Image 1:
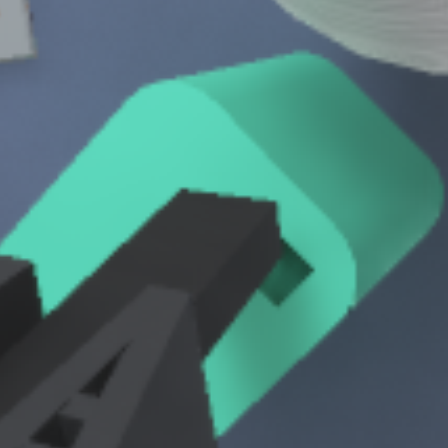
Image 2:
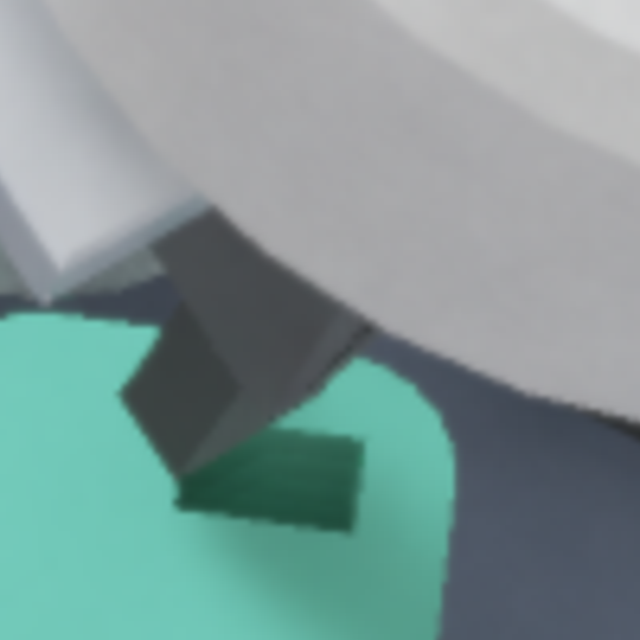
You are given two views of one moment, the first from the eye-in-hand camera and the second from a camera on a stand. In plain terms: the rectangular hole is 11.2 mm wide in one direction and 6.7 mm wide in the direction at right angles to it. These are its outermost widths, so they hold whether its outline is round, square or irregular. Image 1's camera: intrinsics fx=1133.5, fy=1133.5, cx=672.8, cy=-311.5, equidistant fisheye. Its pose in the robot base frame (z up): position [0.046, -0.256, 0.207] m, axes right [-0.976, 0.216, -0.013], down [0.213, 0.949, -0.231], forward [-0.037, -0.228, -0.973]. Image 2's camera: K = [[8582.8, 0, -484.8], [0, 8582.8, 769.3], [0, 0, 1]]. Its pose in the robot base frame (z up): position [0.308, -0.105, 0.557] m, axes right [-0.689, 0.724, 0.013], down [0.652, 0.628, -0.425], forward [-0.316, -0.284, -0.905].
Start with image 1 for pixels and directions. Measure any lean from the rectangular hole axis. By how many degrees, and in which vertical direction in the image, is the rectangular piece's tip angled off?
13° up
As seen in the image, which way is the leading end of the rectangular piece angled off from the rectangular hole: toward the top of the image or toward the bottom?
top
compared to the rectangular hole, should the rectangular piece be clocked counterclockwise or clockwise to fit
clockwise
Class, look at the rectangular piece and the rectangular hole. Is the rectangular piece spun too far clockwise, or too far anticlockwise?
anticlockwise
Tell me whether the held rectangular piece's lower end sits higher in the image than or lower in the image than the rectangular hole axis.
higher
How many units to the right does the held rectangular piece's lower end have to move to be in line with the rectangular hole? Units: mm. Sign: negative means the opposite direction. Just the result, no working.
1.2
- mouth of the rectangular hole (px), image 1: [259, 252]
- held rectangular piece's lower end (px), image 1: [232, 221]
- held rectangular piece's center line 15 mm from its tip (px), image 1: [174, 285]
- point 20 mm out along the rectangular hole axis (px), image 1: [183, 301]
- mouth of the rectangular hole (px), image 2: [269, 474]
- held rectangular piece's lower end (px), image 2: [217, 396]
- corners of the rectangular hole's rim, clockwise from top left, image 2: [185, 413], [366, 438], [355, 534], [172, 509]
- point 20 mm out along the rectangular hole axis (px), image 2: [301, 319]
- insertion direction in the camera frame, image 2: [-0.01, 0.43, 0.90]
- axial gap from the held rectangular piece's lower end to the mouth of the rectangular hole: 4.5 mm
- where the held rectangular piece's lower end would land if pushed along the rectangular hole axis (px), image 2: [211, 430]
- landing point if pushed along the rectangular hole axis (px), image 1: [247, 212]
